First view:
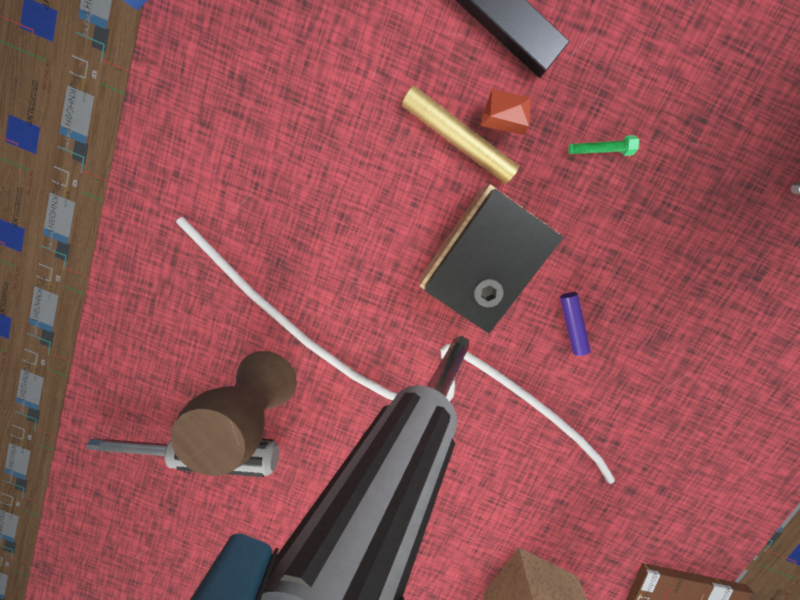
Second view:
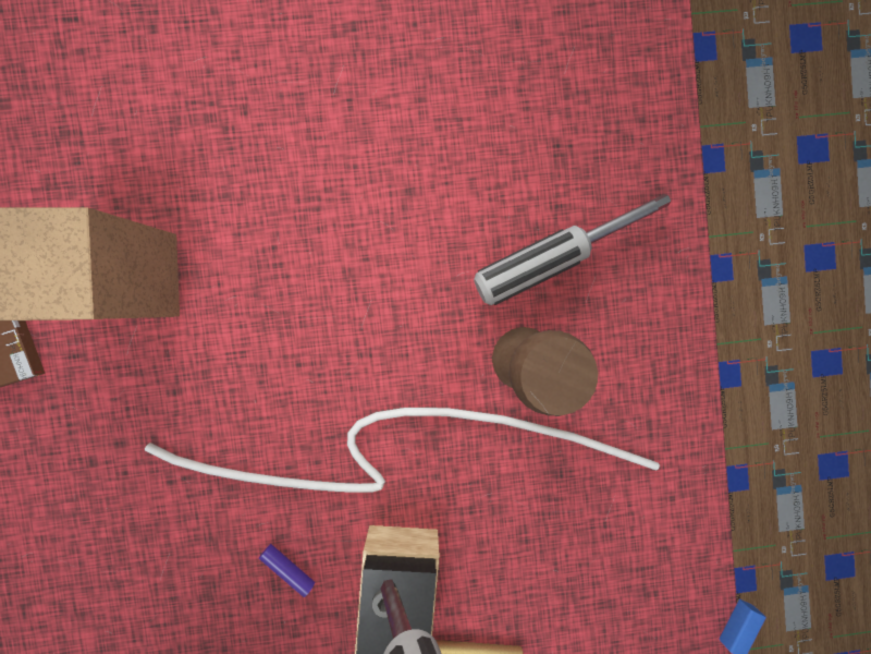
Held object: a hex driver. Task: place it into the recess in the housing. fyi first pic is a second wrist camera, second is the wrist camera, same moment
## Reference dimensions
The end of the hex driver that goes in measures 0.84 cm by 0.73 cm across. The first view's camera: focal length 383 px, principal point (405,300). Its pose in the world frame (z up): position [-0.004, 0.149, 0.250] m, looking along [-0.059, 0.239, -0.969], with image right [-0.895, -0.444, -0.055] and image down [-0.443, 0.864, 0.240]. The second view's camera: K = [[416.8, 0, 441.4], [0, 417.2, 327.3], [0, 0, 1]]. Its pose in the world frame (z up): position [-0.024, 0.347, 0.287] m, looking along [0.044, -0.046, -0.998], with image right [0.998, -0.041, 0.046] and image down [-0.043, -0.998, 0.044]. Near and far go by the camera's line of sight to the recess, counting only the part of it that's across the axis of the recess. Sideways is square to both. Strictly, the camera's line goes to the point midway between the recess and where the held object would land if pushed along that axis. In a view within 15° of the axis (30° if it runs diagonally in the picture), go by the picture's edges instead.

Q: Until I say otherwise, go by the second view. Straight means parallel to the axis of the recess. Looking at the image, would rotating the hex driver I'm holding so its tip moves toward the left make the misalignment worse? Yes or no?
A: Yes
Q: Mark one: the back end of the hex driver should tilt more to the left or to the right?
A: left
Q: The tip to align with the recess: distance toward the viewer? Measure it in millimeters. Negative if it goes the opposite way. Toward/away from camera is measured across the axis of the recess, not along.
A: -25.6
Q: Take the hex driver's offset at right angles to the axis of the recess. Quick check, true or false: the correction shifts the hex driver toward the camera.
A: False
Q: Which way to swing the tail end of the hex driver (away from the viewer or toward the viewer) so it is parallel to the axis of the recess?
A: away
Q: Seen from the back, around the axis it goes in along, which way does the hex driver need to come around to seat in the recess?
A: Clockwise
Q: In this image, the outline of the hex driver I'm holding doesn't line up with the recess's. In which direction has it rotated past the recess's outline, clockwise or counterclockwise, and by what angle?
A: Counterclockwise, 7°.
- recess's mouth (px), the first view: (488,293)
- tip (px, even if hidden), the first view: (461,342)
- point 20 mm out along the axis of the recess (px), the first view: (495,302)
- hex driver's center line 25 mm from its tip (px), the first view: (450,364)
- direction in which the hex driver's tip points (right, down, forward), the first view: [0.33, -0.29, 0.90]
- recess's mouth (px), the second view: (384,605)
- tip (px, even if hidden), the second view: (388,586)
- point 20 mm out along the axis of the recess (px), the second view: (381,631)
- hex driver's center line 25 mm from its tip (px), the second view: (395,610)
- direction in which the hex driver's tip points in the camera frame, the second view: [-0.26, 0.14, 0.96]
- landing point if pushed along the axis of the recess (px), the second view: (391,562)
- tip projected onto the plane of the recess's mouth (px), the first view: (458,329)
